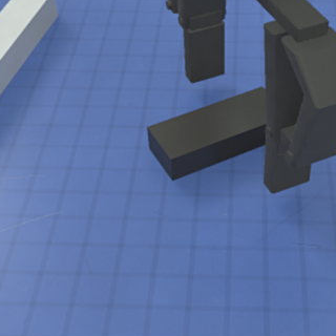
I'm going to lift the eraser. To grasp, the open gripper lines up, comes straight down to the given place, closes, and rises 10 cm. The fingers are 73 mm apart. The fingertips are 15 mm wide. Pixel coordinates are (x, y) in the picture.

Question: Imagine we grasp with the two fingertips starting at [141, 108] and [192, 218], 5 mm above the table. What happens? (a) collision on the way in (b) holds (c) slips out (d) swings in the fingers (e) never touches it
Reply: b
